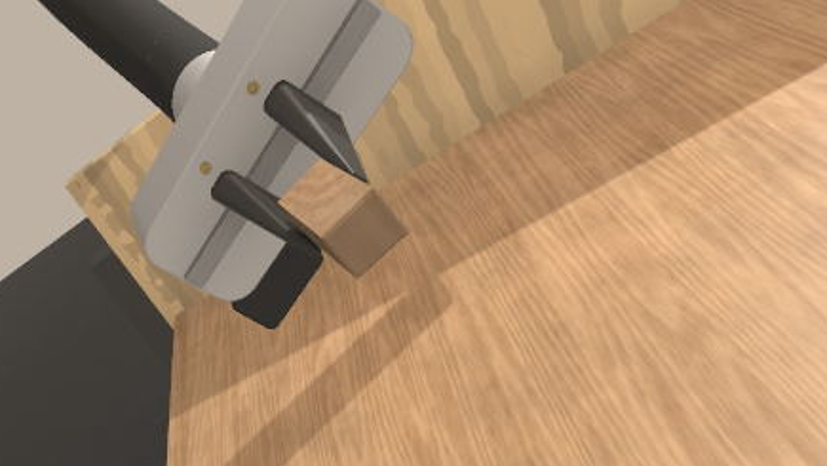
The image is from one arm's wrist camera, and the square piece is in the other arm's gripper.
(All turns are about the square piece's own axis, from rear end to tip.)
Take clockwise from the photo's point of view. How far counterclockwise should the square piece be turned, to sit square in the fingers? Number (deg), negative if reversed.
15

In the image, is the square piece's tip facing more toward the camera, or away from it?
Toward

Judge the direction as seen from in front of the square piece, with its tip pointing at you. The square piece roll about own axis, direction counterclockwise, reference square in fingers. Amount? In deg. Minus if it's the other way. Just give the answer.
-15
